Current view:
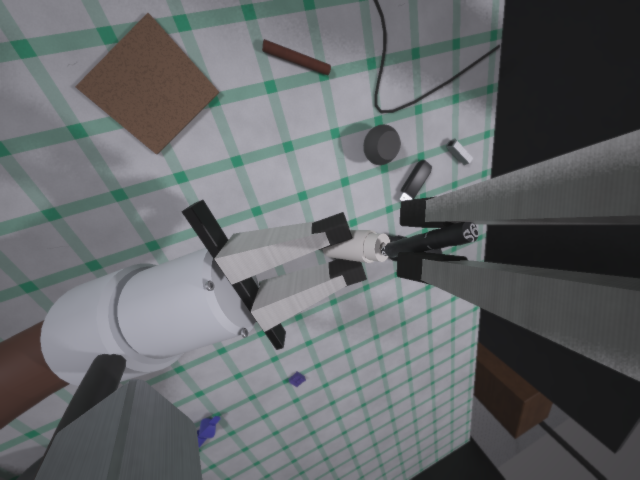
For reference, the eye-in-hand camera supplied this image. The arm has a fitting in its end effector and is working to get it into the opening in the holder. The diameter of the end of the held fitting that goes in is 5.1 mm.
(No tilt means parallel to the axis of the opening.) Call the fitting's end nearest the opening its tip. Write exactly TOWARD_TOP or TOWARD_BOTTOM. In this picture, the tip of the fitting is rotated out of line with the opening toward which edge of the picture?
TOWARD_BOTTOM
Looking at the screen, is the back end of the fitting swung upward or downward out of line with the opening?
upward
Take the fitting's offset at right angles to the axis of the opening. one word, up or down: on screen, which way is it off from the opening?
down
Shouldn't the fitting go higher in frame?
Yes
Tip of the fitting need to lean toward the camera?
Yes
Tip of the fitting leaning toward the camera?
No
